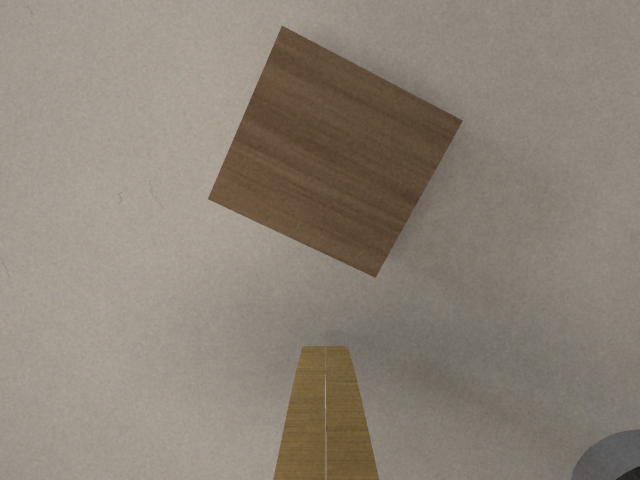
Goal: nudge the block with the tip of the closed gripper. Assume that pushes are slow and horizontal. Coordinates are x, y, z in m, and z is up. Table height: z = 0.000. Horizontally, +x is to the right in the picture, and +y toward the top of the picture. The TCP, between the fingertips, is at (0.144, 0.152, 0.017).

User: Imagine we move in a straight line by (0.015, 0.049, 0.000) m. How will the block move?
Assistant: It slides, and turns counterclockwise by about 30° (seen from above).

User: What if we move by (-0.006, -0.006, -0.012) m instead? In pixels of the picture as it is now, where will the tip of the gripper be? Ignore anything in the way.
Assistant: (307, 348)
